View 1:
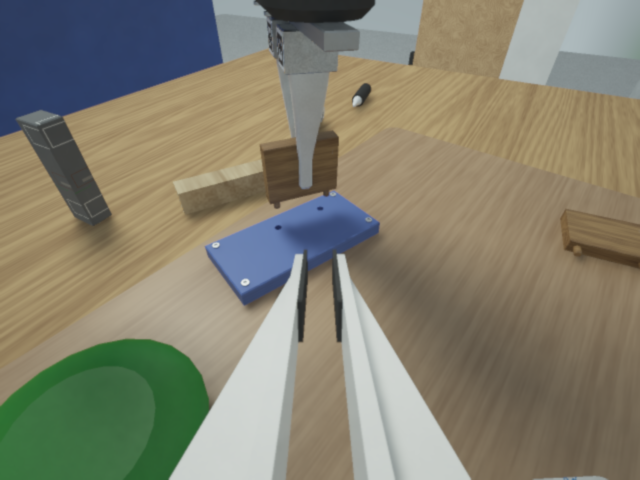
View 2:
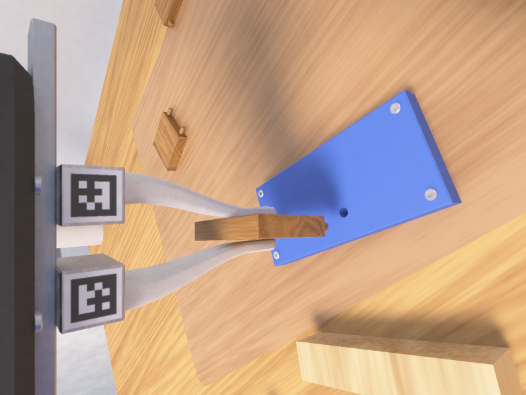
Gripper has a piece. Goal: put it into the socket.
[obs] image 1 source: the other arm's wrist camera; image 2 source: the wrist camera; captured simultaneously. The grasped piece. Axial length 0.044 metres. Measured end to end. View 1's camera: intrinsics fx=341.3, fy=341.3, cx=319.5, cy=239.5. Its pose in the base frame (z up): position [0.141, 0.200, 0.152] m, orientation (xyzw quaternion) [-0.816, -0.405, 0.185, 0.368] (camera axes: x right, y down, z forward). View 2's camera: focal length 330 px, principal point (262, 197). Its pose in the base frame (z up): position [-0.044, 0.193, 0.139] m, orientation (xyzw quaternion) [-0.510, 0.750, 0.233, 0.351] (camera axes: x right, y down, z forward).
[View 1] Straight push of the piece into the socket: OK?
No. Tilt the piece's tail end 3 degrees away from the camera, pivoting on its leading end. Twist it 15 degrees counterclockwise, as seen from its tail end. Shift the piece 0.0021 m left and 0.0026 m toward the camera. Then push it straight in.
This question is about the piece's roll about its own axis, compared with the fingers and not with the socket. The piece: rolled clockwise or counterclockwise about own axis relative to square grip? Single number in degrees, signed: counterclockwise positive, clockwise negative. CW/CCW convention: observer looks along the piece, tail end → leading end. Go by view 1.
7
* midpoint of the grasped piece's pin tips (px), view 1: (302, 201)
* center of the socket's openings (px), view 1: (299, 217)
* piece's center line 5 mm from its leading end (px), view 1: (302, 195)
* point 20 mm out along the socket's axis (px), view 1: (298, 192)
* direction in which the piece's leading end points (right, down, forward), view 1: [-0.01, 0.71, 0.70]
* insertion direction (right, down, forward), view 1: [0.00, 0.75, 0.66]
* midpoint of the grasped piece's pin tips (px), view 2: (297, 229)
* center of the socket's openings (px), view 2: (317, 224)
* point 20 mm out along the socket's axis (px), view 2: (289, 225)
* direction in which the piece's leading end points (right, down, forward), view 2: [0.76, 0.06, 0.65]
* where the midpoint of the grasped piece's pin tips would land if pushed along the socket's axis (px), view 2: (313, 227)
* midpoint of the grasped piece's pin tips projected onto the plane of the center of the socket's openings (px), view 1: (302, 215)
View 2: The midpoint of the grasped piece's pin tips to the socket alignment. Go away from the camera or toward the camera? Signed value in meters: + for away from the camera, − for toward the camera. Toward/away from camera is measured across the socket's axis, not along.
-0.0028
